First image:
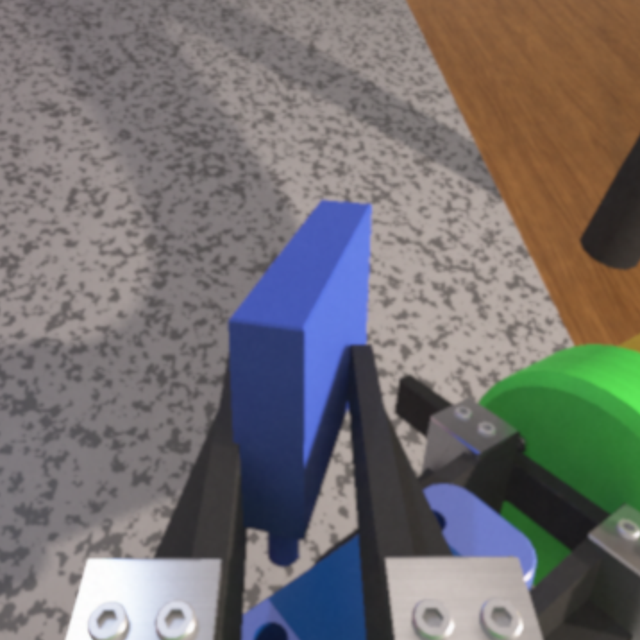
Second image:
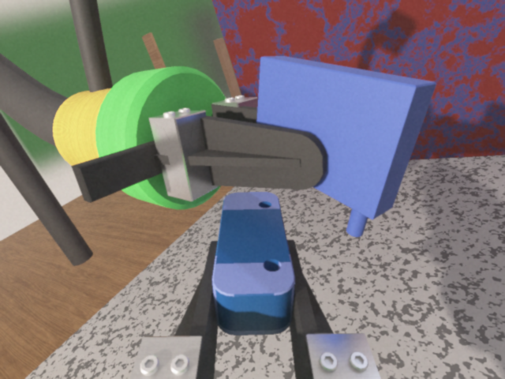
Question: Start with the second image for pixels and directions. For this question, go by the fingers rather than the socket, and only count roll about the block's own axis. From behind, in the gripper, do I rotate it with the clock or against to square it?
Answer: against

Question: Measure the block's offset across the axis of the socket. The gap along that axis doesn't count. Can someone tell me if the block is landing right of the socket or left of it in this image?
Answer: It's landing right of it.

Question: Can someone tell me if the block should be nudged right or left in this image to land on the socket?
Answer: It should be nudged left.

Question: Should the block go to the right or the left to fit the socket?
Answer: It should go to the left.

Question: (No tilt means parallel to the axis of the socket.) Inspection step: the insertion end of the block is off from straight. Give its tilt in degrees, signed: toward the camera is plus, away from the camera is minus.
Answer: -2°

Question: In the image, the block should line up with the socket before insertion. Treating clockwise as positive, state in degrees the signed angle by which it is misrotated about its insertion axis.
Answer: -37°

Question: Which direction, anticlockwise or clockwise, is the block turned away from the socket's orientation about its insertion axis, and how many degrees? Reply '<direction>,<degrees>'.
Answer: anticlockwise,37

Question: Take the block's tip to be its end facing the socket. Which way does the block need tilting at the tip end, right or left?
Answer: Right

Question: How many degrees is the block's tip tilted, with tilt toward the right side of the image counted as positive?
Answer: -4°

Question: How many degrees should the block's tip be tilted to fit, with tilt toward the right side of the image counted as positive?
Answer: 4°
